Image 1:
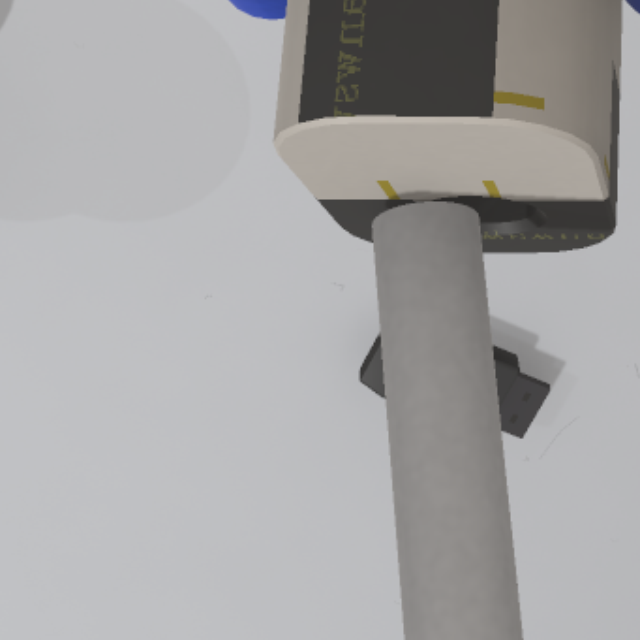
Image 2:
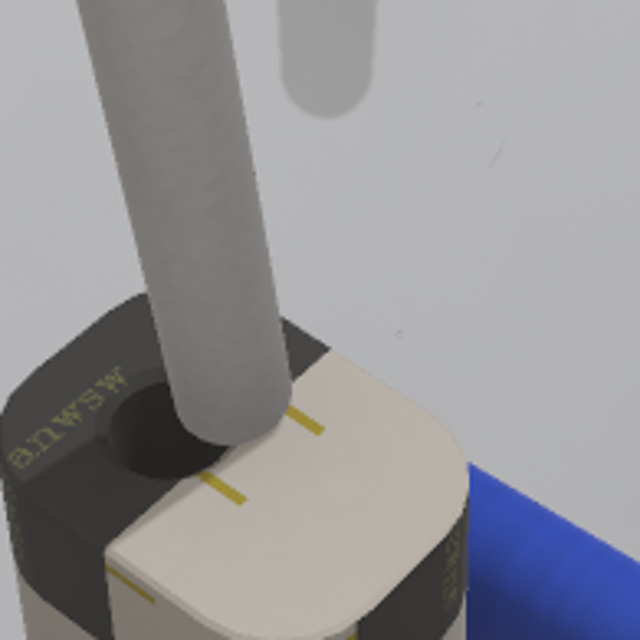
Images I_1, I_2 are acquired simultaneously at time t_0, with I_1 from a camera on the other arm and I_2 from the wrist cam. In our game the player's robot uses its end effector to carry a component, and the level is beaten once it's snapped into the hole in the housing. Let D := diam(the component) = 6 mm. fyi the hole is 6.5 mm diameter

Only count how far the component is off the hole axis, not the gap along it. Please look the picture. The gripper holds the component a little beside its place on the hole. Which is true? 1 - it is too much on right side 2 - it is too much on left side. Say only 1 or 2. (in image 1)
2
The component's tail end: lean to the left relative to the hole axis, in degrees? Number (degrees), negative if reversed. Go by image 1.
-8.2
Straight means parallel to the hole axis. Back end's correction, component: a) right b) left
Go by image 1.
b
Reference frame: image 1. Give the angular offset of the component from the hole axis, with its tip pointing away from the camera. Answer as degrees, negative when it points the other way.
+5.2
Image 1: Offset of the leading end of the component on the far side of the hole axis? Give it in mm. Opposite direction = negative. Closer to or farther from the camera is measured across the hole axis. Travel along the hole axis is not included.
-1
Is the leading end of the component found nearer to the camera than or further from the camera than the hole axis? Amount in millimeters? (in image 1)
Nearer, 1 mm
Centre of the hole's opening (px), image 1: [481, 216]
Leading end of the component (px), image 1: [426, 221]
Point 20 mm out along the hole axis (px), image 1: [462, 559]
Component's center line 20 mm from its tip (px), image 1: [457, 567]
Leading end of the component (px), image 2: [233, 393]
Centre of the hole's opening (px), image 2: [171, 421]
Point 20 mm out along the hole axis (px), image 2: [146, 146]
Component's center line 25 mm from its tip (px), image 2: [173, 103]
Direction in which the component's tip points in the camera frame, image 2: [-0.04, 0.64, 0.77]
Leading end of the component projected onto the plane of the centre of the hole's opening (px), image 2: [234, 404]
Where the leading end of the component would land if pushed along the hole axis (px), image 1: [427, 207]
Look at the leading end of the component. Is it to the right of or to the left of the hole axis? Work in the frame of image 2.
Right
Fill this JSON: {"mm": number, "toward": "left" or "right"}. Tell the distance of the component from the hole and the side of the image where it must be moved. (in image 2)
{"mm": 3, "toward": "left"}
